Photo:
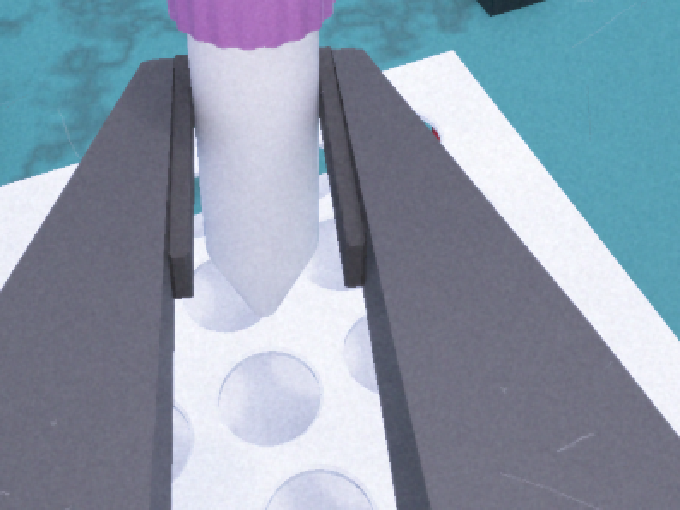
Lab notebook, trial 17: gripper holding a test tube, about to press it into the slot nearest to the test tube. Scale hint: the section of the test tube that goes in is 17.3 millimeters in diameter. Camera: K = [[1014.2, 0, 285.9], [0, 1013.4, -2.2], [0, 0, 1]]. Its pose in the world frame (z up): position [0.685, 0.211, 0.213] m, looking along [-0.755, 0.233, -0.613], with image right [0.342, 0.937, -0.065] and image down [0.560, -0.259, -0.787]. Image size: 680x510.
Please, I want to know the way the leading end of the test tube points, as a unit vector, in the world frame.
[0.06, -0.07, -1.00]

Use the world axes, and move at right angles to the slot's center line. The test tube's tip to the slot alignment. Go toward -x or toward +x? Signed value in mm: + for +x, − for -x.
-6

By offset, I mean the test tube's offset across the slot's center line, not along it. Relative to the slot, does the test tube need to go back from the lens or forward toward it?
Back from the lens, 6 mm.

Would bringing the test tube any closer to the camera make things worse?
Yes

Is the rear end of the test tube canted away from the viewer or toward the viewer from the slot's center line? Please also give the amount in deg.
away, 4°

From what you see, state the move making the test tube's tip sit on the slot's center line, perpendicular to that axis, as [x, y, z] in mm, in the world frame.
[-6.0, 0.1, 0.0]

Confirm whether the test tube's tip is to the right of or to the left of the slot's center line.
right

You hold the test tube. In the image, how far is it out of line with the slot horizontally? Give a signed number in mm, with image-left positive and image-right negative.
-1 mm

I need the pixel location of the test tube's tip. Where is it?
(264, 306)

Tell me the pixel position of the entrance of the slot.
(269, 394)

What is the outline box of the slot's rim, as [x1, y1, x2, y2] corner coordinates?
[218, 349, 320, 444]

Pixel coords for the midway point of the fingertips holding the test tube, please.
(253, 70)

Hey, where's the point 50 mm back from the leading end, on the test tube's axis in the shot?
(253, 54)

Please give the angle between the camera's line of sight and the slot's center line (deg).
31°

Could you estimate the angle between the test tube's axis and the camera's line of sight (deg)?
40°

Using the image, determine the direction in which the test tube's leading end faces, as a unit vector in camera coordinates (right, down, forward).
[0.02, 0.84, 0.55]

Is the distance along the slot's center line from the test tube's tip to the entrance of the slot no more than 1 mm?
no

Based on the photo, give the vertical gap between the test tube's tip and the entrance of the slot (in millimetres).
35 mm

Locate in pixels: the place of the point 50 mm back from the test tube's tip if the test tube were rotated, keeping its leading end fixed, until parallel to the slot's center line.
(234, 75)

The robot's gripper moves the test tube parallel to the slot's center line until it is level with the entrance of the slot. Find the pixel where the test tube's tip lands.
(279, 423)
